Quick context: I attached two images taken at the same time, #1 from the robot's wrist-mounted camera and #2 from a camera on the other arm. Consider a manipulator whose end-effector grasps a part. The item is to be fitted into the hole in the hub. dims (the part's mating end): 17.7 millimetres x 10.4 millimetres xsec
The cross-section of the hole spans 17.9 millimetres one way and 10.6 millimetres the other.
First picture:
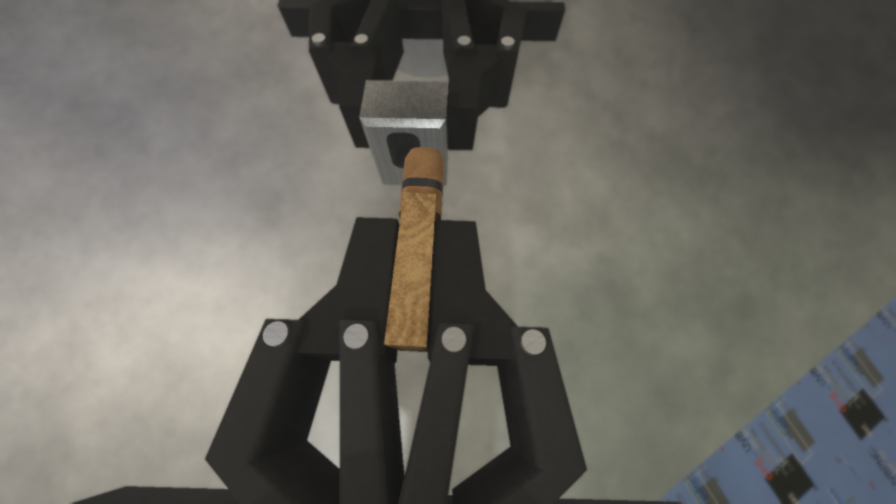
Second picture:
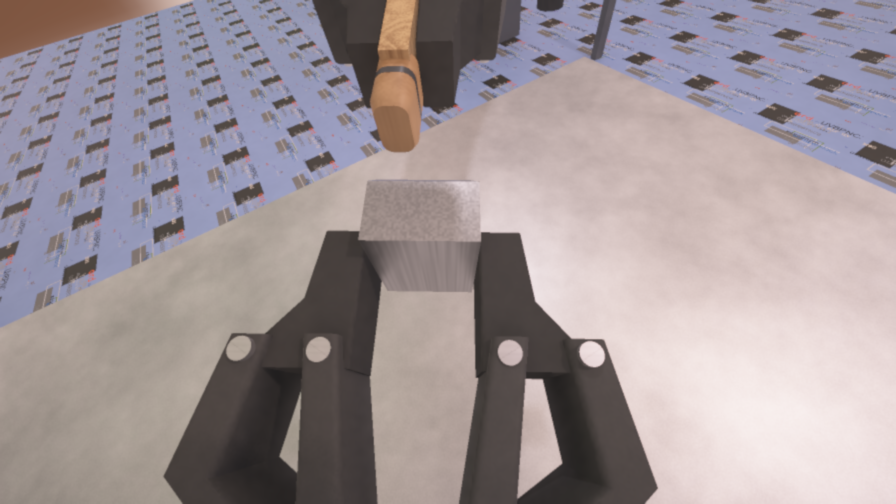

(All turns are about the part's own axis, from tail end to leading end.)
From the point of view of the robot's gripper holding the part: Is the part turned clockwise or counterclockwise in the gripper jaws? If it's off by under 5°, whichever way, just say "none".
none
